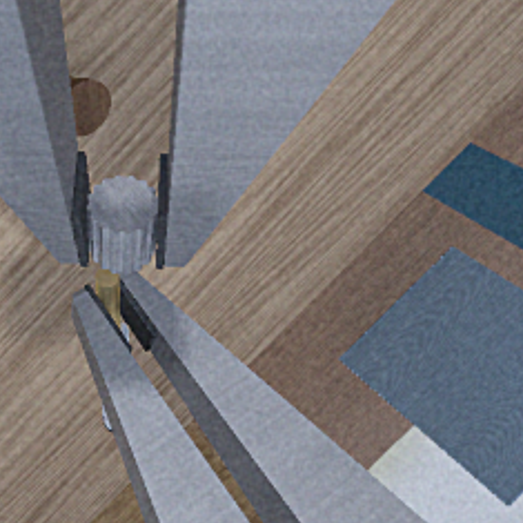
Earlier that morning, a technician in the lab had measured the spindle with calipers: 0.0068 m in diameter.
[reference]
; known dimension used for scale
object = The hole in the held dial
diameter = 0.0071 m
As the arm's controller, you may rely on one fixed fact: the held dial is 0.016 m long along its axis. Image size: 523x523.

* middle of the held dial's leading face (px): (121, 245)
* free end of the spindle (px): (106, 276)
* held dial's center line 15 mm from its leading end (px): (123, 207)
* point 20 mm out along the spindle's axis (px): (103, 233)
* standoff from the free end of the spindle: 24.6 mm
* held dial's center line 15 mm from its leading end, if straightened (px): (120, 206)
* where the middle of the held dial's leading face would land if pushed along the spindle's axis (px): (123, 298)
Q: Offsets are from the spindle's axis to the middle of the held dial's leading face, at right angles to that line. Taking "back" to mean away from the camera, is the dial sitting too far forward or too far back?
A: too far forward
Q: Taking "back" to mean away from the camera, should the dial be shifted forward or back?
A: back
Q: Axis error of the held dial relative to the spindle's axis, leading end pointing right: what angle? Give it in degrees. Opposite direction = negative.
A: -2
